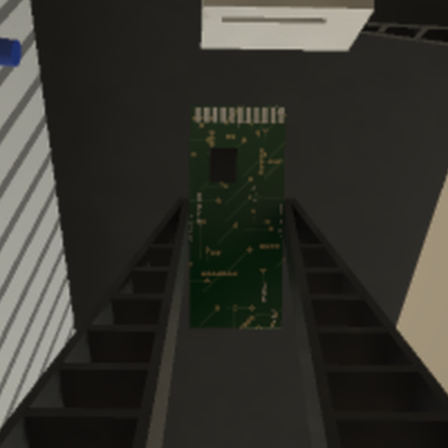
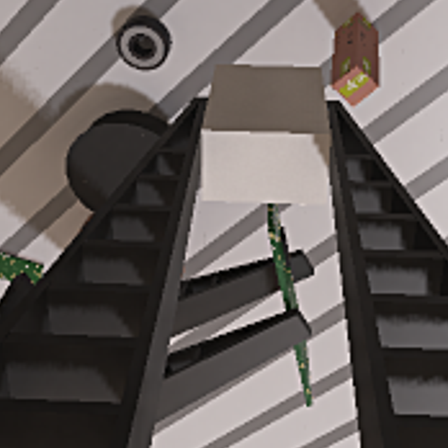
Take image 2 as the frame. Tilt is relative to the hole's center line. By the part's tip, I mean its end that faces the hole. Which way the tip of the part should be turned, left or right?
It should be turned to the right.
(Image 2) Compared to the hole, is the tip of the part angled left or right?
Left.
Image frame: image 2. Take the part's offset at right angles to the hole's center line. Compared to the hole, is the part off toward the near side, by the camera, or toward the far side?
Toward the far side, 8 mm.
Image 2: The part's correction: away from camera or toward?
Toward the camera.
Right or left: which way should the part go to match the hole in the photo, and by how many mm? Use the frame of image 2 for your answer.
Left, 8 mm
